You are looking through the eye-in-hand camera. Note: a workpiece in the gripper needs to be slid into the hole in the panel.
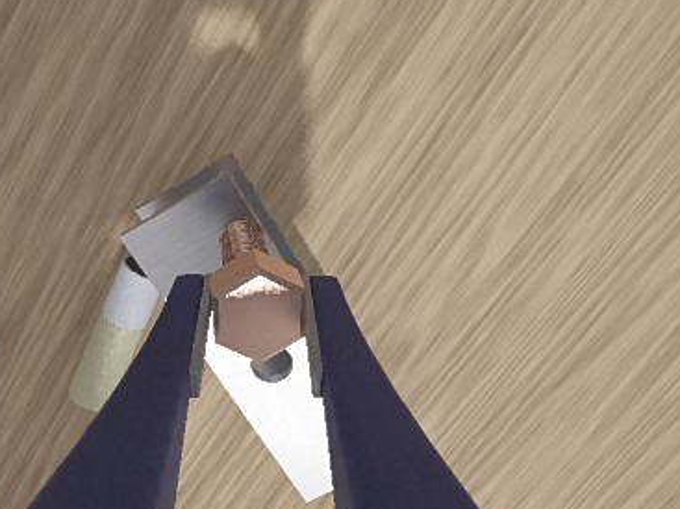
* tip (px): (241, 241)
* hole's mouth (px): (272, 364)
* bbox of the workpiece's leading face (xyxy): [219, 220, 263, 261]
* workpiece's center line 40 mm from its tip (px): (257, 305)
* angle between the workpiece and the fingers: 7°
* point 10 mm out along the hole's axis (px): (272, 383)
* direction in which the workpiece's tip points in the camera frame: [-0.13, -0.34, 0.93]
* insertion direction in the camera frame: [-0.02, -0.34, 0.94]
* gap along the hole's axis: 2 mm
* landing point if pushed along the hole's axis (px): (241, 238)
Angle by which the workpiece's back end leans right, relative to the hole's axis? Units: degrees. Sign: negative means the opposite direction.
6
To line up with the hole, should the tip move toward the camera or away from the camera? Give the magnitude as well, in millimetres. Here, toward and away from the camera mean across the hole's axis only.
away, 38 mm
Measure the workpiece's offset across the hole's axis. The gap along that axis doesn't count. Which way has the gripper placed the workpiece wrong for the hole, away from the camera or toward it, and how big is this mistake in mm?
Toward the camera, 38 mm.
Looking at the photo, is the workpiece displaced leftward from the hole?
Yes
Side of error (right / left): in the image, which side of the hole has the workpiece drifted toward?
Left
